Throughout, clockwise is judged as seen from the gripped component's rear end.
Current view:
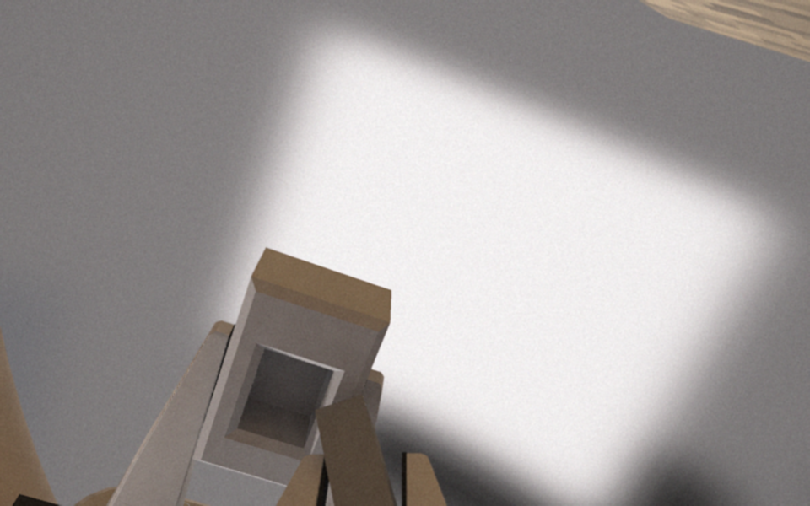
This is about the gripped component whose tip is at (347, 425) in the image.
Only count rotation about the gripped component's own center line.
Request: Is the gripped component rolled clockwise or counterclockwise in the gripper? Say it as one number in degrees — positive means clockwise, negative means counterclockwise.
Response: -10.9

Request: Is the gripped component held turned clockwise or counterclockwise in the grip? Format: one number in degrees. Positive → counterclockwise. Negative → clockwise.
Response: 10.9
